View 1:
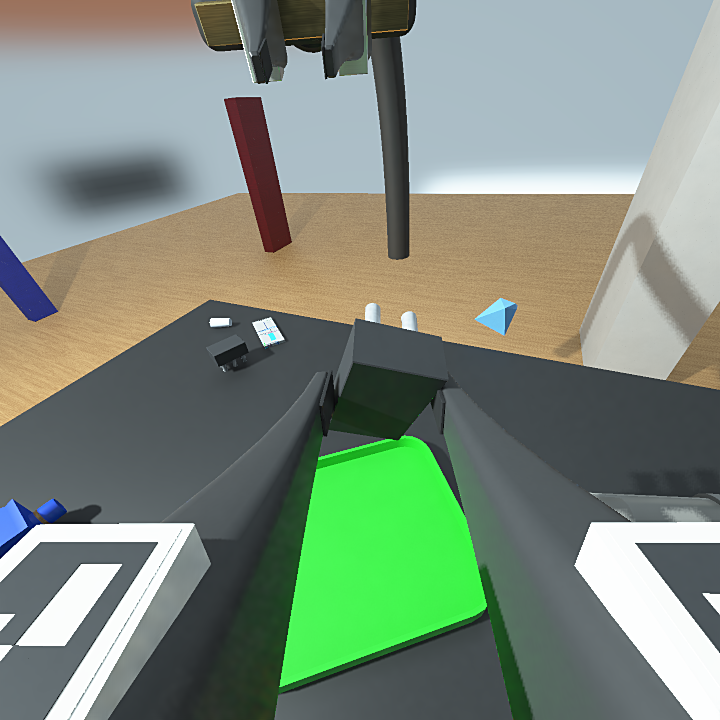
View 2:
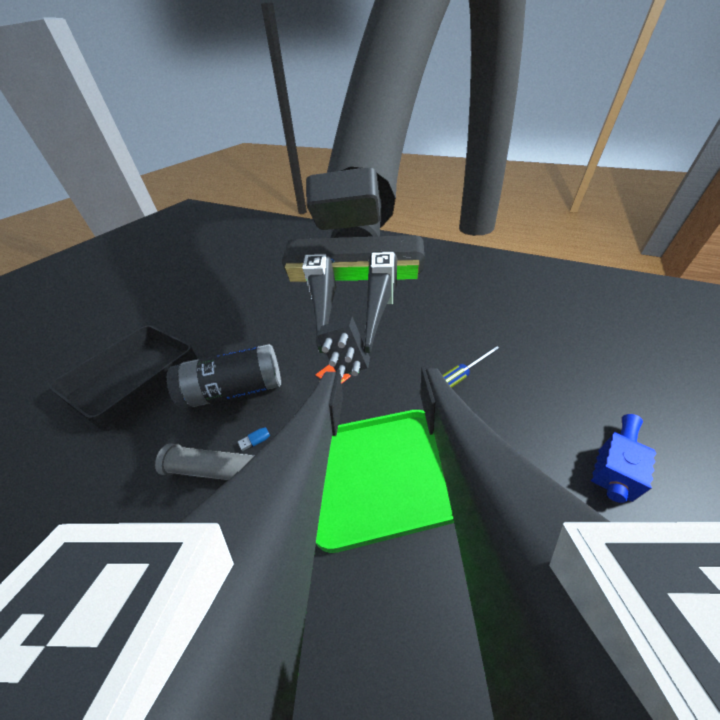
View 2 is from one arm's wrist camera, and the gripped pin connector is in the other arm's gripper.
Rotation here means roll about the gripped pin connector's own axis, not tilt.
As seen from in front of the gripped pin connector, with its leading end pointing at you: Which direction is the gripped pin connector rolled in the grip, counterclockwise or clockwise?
Counterclockwise
